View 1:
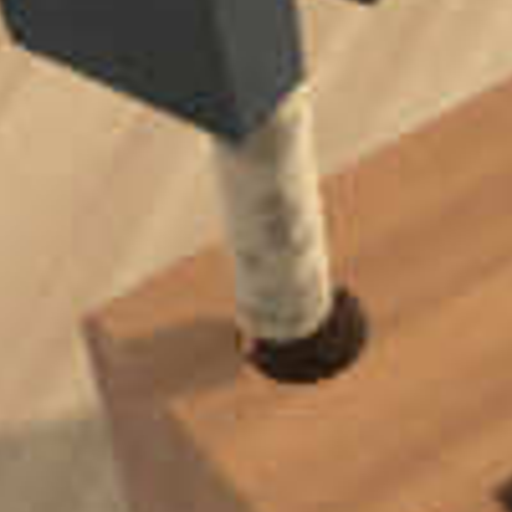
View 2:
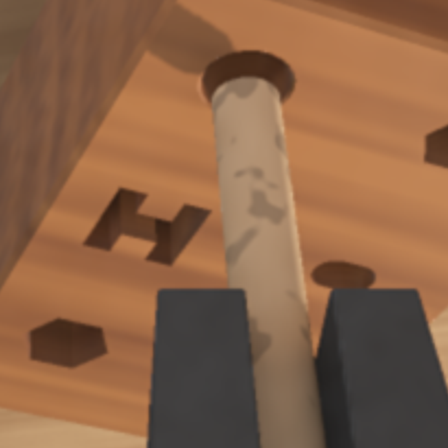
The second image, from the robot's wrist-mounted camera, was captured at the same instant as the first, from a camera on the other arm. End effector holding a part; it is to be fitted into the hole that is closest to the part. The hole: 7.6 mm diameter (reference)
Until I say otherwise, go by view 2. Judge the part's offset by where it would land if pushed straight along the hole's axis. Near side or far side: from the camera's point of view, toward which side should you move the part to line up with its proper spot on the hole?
Far side
